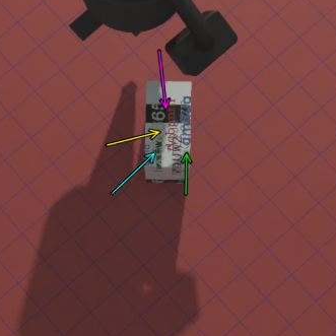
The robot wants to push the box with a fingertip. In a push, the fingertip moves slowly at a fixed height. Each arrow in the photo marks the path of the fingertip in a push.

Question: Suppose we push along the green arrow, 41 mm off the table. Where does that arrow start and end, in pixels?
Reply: From (185, 194) to (186, 154)

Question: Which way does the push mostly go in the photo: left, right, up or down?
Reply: up

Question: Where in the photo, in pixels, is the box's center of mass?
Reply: (167, 133)

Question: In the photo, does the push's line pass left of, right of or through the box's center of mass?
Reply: Right of it

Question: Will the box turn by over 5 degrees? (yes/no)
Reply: yes
